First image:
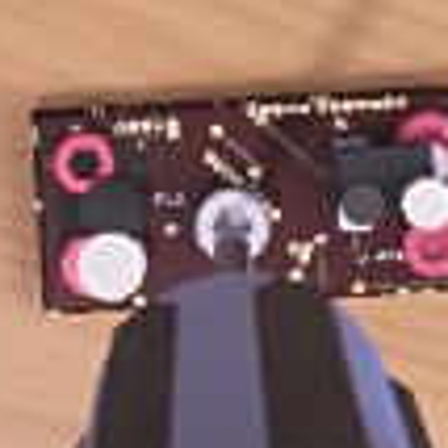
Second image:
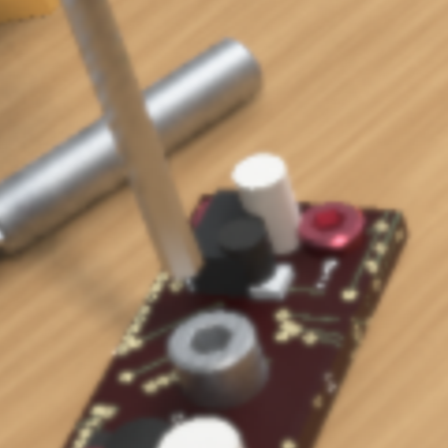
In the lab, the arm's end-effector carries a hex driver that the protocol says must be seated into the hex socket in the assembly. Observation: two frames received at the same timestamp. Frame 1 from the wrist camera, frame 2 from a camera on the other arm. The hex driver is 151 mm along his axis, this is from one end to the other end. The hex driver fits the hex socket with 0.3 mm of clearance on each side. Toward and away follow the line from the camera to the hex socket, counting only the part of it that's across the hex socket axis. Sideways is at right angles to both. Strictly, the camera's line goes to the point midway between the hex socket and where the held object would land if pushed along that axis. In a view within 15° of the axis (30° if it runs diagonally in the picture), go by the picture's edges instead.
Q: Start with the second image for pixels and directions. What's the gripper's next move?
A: It's lined up and straight, so guide it straight in.
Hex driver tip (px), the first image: [231, 239]
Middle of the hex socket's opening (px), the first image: [232, 226]
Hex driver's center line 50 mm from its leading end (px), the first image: [237, 328]
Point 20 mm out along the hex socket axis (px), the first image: [233, 255]
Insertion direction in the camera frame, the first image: [0.02, -0.12, 0.99]
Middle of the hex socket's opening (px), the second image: [209, 338]
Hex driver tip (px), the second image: [183, 268]
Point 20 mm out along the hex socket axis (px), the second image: [145, 167]
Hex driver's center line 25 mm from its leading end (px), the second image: [96, 32]
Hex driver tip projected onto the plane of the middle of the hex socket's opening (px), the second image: [210, 339]
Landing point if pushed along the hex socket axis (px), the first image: [231, 227]

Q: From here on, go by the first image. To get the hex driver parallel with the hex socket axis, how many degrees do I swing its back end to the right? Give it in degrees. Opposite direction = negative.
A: 0

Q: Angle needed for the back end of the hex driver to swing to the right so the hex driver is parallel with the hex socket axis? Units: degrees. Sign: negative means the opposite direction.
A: 0
